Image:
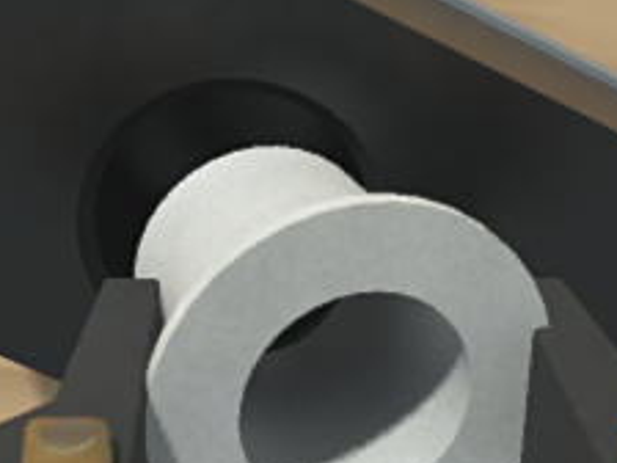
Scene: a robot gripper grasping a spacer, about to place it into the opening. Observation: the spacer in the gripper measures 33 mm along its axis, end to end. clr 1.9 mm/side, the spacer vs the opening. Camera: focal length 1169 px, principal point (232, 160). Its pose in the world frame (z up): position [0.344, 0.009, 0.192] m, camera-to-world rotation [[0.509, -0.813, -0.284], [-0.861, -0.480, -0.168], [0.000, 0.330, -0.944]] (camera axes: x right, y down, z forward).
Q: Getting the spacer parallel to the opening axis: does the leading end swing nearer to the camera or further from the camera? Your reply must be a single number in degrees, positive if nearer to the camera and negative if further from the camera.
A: -1
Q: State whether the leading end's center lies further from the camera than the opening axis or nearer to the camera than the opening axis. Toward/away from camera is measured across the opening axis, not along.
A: Further
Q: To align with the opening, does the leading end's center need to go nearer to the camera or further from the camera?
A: Nearer
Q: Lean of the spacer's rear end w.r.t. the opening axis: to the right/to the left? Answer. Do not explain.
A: Right
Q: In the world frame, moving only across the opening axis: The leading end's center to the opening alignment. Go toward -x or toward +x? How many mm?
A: 1 mm +x
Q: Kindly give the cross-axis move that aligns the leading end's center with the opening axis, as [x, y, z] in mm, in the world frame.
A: [1.1, 4.6, 0.0]
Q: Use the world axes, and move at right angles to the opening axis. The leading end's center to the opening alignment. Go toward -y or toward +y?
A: +y
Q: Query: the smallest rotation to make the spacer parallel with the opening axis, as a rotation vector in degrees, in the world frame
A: [-14, -8, 0]
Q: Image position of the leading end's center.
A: (259, 267)
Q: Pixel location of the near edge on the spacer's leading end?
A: (257, 147)
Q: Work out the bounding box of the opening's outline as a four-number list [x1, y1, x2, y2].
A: [92, 94, 371, 352]
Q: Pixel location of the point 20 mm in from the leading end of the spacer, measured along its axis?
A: (314, 343)
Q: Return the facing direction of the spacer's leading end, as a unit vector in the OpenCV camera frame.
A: [-0.27, -0.32, 0.91]
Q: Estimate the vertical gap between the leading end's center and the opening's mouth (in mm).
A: 4
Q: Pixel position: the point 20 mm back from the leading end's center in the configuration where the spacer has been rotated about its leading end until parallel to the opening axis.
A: (264, 346)
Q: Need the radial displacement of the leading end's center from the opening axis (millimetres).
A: 5
